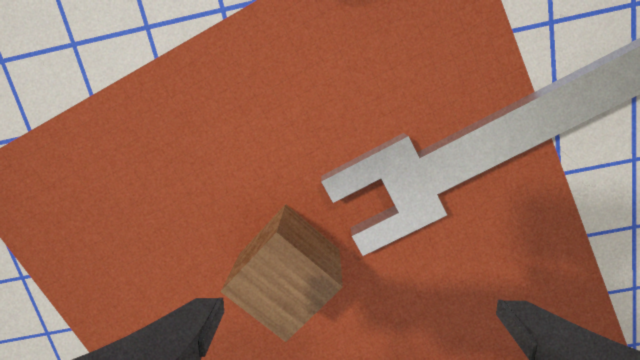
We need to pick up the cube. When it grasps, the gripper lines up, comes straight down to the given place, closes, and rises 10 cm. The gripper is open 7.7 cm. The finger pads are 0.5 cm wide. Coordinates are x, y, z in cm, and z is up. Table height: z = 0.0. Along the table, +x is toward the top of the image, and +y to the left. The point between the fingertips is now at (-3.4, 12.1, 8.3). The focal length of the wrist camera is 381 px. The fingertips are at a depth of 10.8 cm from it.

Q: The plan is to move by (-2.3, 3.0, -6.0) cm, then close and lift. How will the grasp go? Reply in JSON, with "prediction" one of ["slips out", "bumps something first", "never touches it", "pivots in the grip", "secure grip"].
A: {"prediction": "secure grip"}
